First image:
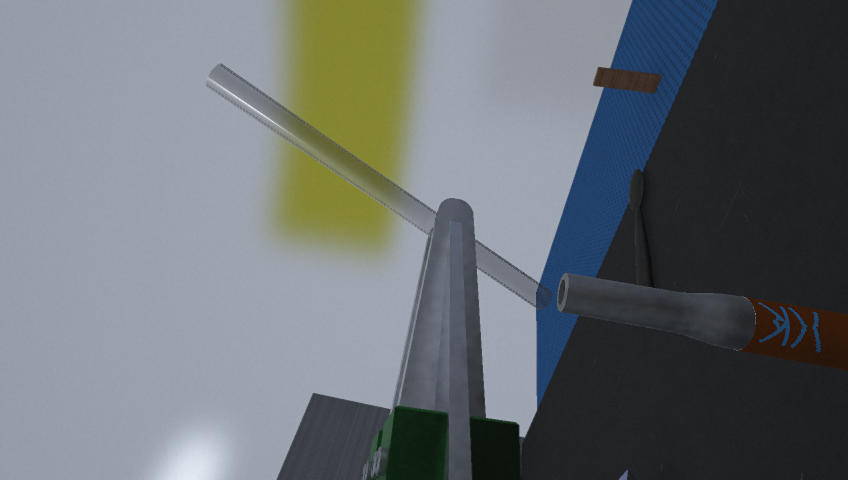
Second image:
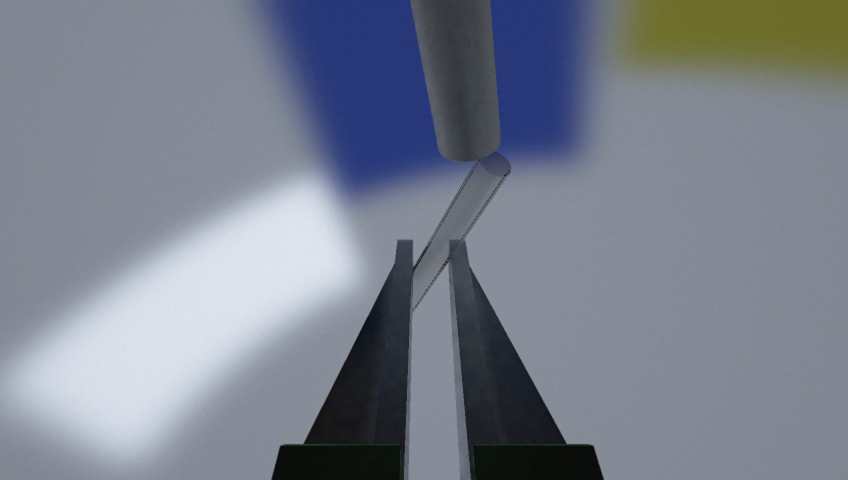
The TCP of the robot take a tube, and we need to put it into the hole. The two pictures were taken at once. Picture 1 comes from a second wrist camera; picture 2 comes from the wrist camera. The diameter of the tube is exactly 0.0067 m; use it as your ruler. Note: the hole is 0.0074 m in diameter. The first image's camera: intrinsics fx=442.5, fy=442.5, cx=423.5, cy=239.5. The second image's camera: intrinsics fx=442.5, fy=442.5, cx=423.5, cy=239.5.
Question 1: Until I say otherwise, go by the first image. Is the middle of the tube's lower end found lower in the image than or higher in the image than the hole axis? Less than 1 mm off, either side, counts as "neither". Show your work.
Tip at (544, 300), hole at (561, 292)
Gap along the axis ≈ 3.9 mm
Pushed straight in, it lands at (557, 302)
Its miss has a component of 11.1 px down in the image
Scale that way ≈ 3.42 px/mm
Offset = 11.1 / 3.42 = 3.2 mm
=> Lower
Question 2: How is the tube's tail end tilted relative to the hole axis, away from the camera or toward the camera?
Toward
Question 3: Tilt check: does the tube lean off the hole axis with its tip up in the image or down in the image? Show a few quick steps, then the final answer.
Tip at (544, 300)
50 mm back along its center line: (406, 206)
If it were straight, that would be at (381, 271)
The difference has a component of 64.2 px up in the image
At about 3.44 px/mm, that's 64.2 / 3.44 = 18.7 mm
Its tail end leans asin(18.7 / 50) = 22° that way, so its tip points down in the image
=> Down
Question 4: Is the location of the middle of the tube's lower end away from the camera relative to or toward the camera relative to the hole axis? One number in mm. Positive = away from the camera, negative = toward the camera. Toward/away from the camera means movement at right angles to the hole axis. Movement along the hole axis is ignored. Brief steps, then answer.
The first image: tip at (544, 300), hole at (561, 292)
The second image: tip at (495, 163), hole at (469, 145)
Let g be the gap along the axis, d the offset away from the first image's camera, and s the offset downward in the first image
s ≈ 3.3 mm
In the first image it looks 4.5 mm out along the axis: 0.98 g + 0.21 d = 4.5
In the second image it looks 4.2 mm across the axis (right is positive): 0.88 d + 0.48 s = 4.2
Solving: g = 4.0 mm, d = 3.0 mm
=> 3.0
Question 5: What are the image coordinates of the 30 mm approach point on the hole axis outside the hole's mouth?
(459, 274)
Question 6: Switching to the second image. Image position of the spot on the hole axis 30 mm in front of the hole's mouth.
(484, 256)
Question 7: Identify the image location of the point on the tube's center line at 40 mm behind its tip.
(425, 271)
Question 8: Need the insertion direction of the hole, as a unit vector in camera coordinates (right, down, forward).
[-0.18, -0.71, -0.68]
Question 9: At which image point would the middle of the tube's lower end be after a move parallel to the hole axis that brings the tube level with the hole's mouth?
(493, 145)
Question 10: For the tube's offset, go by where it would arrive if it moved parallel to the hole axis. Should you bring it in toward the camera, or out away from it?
Out away from it
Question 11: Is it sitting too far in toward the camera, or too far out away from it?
Too far in toward the camera
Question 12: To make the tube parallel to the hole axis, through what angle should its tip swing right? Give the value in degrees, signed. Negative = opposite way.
-29
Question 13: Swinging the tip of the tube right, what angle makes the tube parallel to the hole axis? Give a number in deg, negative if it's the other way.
-29
